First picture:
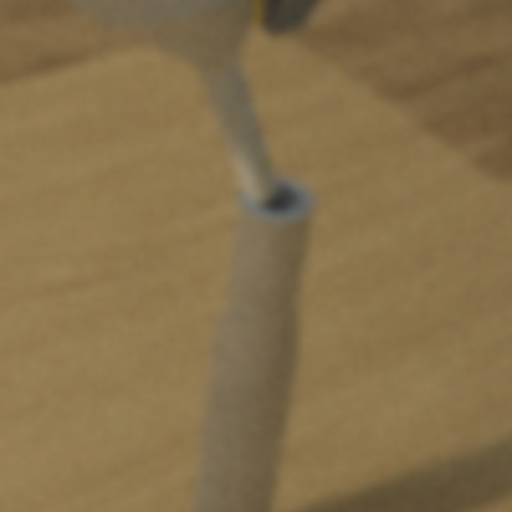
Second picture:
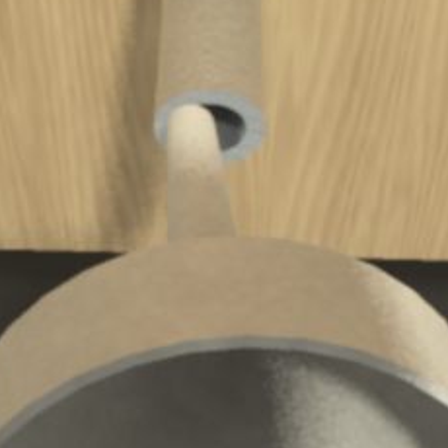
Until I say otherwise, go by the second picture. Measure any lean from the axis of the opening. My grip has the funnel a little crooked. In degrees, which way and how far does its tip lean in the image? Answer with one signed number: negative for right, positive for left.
4°
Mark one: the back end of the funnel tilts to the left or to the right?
right
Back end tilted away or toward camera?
toward
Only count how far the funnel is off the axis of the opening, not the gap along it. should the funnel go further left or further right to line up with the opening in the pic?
further right
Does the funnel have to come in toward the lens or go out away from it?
out
